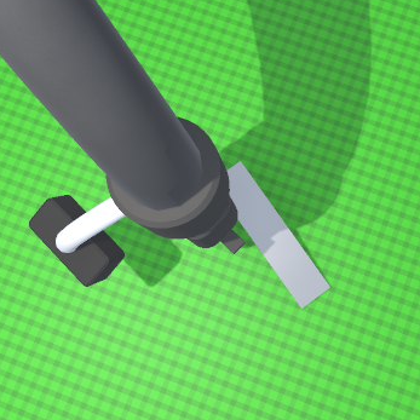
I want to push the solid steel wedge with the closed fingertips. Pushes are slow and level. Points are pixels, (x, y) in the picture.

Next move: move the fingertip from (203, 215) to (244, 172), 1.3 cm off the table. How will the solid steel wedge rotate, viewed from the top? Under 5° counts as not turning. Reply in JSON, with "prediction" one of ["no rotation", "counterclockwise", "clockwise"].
{"prediction": "clockwise"}
